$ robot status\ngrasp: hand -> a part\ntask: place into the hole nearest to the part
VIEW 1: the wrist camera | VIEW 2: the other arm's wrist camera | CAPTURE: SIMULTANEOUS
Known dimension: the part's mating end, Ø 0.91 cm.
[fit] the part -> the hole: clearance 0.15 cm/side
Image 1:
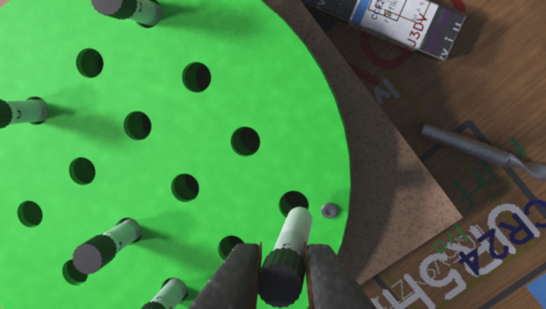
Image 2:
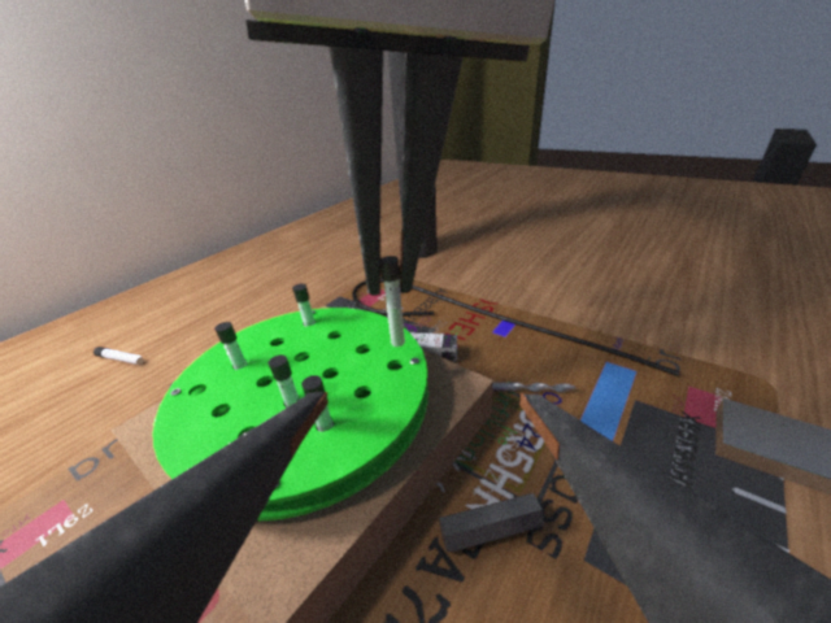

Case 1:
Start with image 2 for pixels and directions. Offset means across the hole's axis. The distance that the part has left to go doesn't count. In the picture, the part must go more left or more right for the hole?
More left
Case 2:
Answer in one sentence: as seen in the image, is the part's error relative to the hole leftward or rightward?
Its error is rightward.
